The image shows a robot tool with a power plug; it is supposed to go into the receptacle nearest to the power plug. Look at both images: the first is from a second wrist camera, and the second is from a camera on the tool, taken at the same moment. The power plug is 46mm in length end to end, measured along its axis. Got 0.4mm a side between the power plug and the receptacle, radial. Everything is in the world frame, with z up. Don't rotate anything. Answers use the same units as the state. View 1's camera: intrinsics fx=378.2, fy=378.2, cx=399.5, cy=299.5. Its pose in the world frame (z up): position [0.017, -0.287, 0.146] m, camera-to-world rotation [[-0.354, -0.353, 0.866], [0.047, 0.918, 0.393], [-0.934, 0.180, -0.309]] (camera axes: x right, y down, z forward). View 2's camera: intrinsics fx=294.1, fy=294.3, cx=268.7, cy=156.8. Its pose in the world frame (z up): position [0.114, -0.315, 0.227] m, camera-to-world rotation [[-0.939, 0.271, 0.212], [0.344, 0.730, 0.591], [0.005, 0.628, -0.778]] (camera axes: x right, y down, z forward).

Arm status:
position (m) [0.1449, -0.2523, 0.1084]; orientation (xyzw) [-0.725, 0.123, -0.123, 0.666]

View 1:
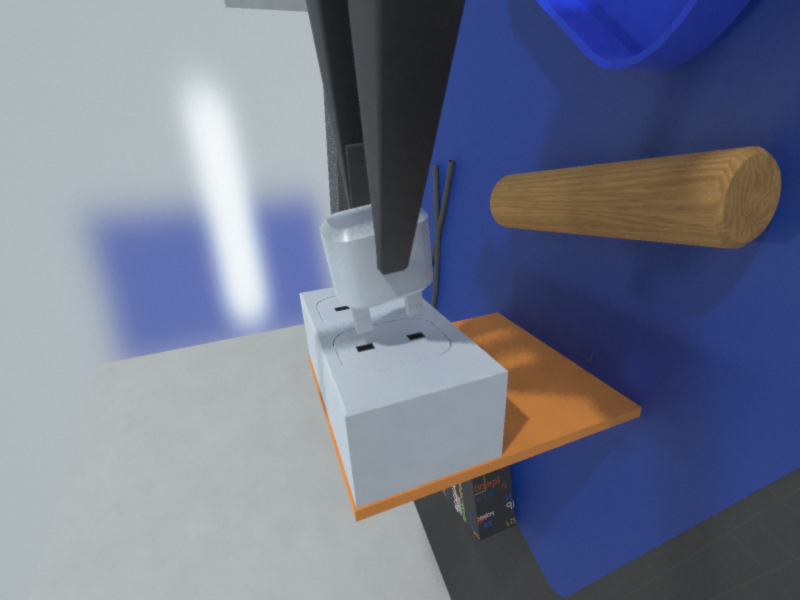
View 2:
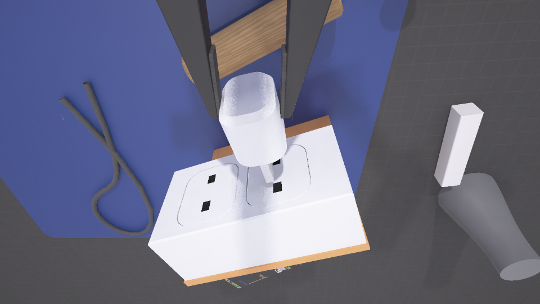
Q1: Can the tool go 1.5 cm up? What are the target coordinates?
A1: [0.1449, -0.2523, 0.1234]
